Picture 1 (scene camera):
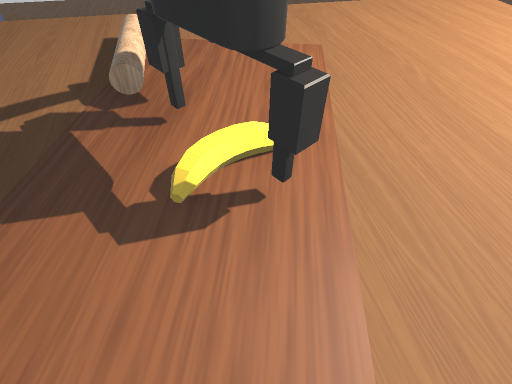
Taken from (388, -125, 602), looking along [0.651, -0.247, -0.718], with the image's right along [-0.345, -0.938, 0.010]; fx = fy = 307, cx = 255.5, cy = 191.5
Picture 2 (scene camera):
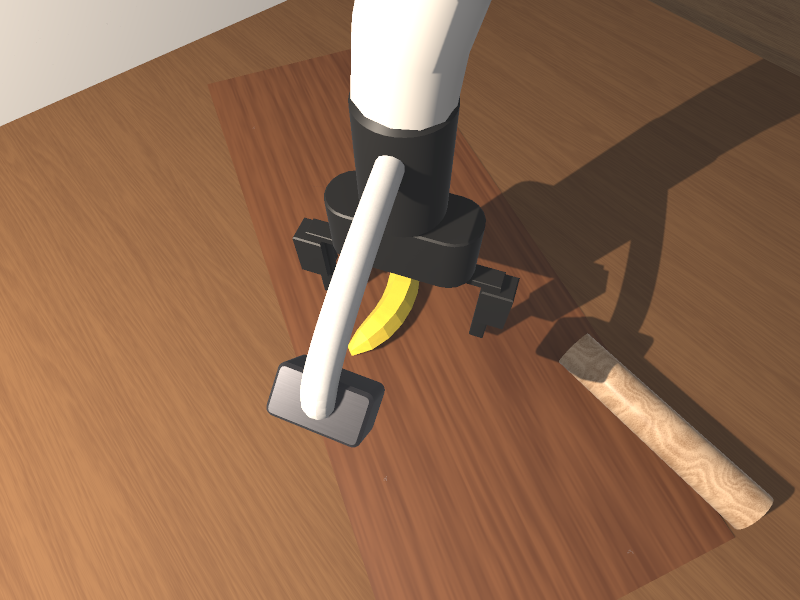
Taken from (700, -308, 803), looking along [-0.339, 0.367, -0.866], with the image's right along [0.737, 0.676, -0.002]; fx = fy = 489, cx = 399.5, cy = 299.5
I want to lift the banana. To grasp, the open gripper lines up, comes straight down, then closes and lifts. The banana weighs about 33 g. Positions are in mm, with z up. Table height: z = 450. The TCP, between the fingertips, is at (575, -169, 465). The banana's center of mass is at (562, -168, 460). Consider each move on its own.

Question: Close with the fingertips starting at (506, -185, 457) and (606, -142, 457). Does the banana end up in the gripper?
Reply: Yes

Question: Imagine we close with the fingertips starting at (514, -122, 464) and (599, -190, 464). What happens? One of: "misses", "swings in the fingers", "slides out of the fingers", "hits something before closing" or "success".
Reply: slides out of the fingers

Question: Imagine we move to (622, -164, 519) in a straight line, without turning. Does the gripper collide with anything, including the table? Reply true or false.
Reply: false
